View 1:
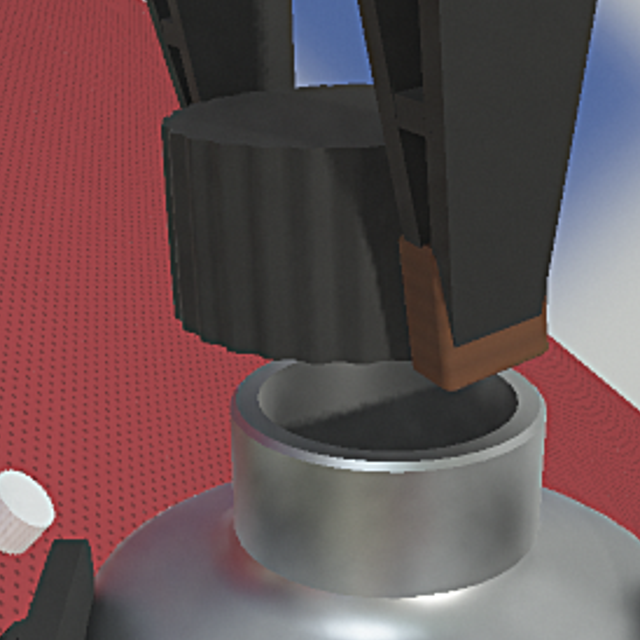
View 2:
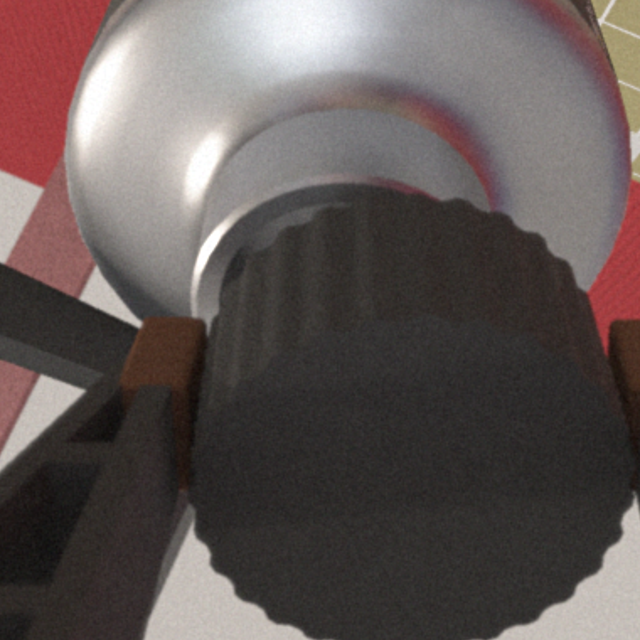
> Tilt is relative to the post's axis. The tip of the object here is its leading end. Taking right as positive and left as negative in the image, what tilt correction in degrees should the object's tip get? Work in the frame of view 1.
-2°

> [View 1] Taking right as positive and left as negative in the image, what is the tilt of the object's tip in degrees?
2°

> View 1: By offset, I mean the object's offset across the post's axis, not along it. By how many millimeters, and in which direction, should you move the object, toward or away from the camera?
5.4 mm toward the camera

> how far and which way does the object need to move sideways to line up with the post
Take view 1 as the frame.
3.3 mm right

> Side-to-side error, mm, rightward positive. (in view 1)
-3.3 mm

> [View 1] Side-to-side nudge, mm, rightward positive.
3.3 mm
